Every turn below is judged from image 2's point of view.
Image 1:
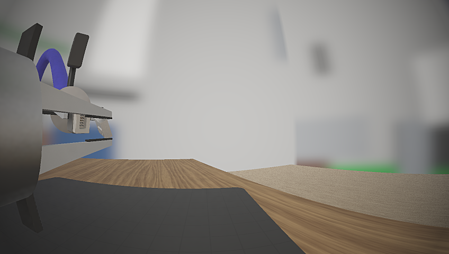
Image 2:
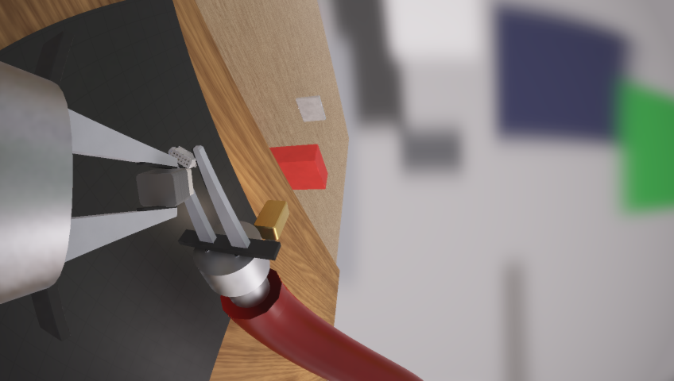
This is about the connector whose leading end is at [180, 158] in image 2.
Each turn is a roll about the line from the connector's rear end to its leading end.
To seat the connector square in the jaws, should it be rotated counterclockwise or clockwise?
counterclockwise
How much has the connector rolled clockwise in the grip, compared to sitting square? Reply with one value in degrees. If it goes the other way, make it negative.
31
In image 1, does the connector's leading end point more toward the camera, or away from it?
away
